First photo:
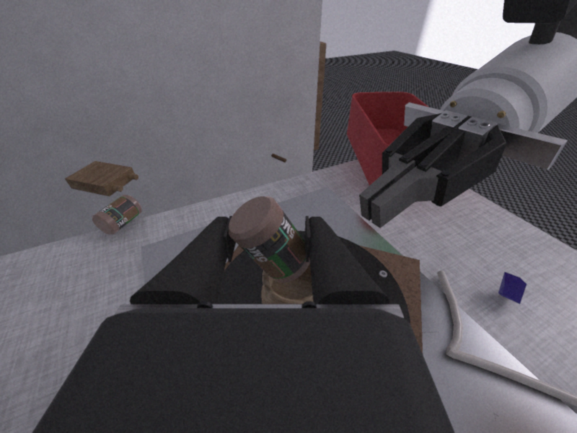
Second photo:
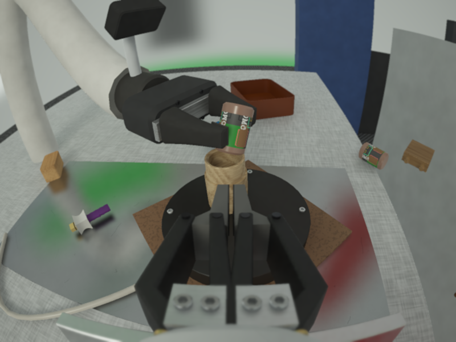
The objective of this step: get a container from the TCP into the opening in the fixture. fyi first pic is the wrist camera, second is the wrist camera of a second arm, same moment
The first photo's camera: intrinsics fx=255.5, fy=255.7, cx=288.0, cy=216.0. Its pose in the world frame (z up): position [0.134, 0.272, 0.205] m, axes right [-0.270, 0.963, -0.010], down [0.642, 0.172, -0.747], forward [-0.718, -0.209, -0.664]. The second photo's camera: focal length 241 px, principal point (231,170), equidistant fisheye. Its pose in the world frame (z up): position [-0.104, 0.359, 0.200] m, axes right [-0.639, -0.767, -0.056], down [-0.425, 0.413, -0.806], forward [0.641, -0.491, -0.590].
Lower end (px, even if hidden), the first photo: (290,262)
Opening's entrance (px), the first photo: (294,274)
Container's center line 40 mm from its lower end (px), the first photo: (252,218)
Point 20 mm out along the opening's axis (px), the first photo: (294,252)
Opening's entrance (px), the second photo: (224,156)
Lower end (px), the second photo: (228,151)
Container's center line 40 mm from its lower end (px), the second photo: (238,108)
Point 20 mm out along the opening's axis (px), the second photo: (222,137)
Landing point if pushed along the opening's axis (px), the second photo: (229,157)
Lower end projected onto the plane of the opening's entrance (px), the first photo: (291,268)
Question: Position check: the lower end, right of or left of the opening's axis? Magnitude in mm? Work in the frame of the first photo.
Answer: Left, 2 mm
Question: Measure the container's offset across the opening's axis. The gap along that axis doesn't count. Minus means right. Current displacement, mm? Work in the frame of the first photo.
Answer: 2 mm
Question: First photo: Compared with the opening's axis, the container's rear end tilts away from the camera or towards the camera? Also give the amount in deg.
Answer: Towards, 1°
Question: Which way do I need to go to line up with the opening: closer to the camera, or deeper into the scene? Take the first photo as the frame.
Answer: Closer to the camera.
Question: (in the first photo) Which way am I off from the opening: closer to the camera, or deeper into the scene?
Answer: Deeper into the scene.
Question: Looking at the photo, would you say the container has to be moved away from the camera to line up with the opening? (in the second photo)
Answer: Yes
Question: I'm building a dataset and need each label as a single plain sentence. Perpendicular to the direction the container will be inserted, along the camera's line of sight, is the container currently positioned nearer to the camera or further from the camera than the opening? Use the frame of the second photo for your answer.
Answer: It is positioned nearer to the camera.
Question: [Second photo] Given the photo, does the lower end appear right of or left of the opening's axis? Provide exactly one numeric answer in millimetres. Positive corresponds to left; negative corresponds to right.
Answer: -4
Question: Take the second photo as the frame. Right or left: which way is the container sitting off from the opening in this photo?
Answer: right
